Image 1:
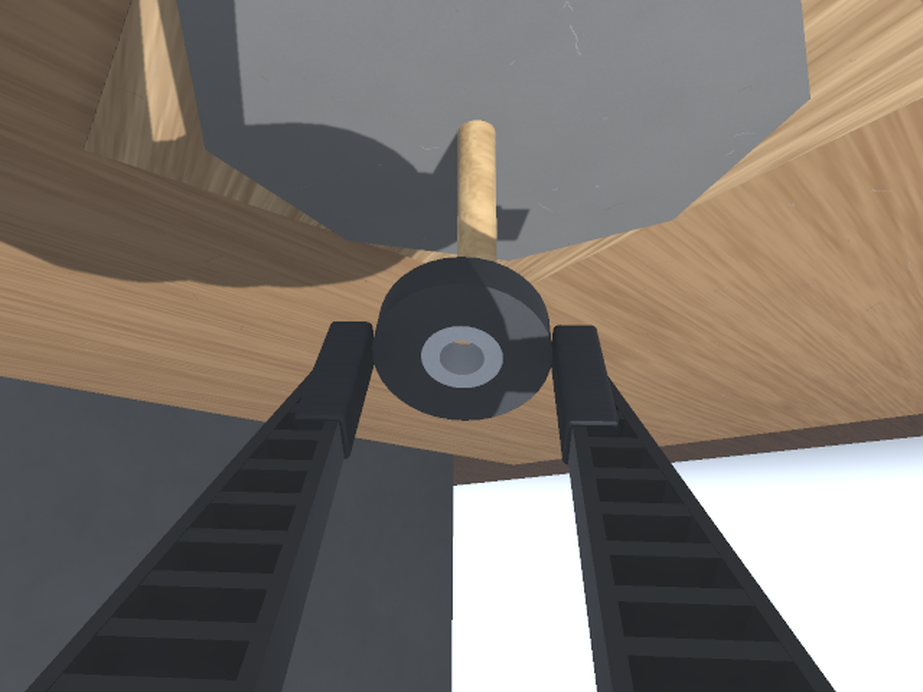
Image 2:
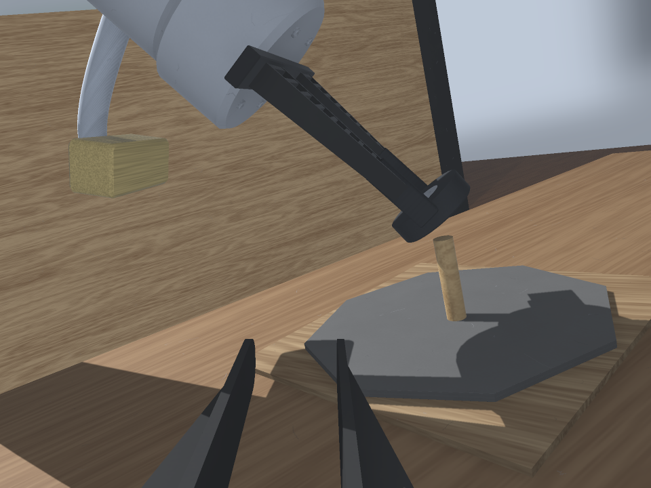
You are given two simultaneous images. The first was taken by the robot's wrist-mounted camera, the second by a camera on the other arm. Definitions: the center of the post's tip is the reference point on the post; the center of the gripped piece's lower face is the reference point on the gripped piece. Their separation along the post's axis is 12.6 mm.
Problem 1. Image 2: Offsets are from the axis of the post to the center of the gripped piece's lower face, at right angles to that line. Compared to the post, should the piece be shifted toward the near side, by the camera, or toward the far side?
Toward the far side, 3.1 mm.
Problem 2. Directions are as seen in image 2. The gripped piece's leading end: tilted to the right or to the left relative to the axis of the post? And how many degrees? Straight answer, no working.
31° right
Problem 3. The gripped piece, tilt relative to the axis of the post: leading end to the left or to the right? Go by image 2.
Right
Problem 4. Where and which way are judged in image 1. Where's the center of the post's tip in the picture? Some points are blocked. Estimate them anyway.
[477, 279]
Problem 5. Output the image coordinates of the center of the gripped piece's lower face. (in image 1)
[463, 327]
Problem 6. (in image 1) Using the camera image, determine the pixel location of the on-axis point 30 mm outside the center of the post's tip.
[477, 400]
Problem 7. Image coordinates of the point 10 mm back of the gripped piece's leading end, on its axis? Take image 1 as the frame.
[462, 355]
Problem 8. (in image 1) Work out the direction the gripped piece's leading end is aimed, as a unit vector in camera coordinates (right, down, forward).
[0.04, -0.64, 0.77]
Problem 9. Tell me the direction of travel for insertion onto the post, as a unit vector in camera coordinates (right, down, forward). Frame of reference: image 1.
[0.00, -0.95, 0.32]
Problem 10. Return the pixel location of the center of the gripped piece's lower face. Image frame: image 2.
[438, 214]
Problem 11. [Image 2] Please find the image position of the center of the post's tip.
[442, 238]
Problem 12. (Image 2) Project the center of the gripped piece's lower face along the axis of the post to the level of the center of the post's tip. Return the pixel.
[442, 239]
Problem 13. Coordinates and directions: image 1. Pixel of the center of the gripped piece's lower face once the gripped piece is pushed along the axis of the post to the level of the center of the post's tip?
[464, 278]
